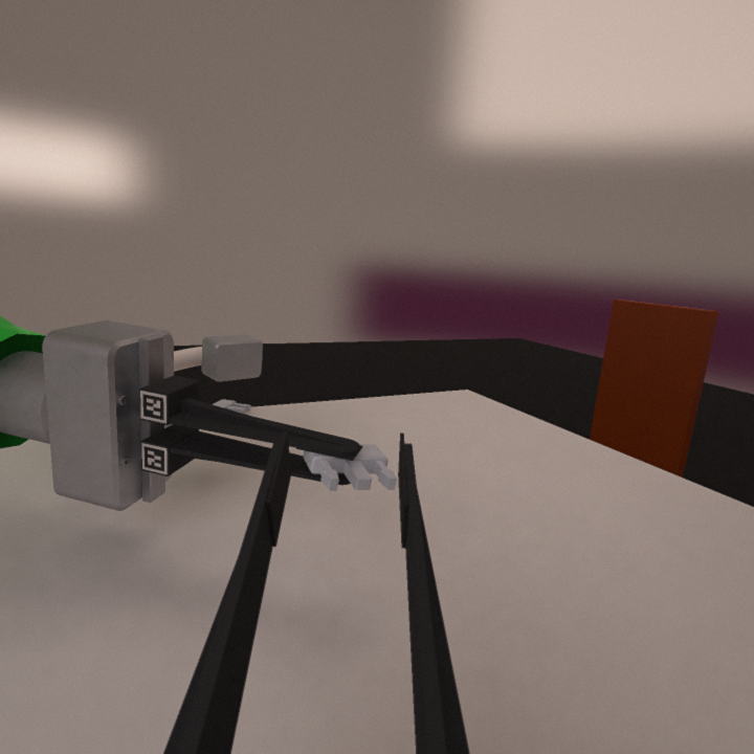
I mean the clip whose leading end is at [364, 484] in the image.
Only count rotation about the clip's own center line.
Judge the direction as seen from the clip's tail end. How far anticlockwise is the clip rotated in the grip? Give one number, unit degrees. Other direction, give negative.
5
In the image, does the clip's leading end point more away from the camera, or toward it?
Toward
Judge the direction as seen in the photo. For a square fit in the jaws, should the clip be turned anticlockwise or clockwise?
Anticlockwise
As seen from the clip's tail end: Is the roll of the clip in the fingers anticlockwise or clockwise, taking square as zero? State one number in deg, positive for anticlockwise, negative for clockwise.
5
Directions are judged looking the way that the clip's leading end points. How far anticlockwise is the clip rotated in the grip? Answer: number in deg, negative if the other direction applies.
5
